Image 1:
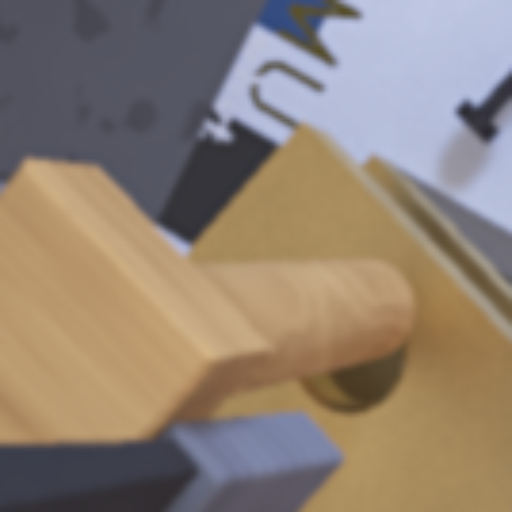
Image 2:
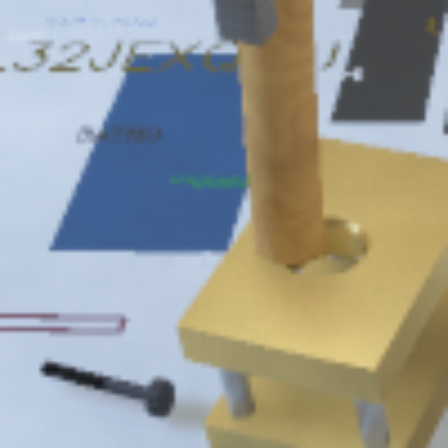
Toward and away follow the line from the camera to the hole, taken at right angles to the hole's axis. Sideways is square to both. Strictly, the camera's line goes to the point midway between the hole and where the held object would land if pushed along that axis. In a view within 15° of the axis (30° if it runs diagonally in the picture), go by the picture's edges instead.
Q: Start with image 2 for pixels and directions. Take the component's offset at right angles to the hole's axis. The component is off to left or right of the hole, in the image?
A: Left
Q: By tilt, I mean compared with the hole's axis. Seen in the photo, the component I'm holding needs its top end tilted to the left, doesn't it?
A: Yes
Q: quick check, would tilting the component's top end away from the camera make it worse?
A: yes
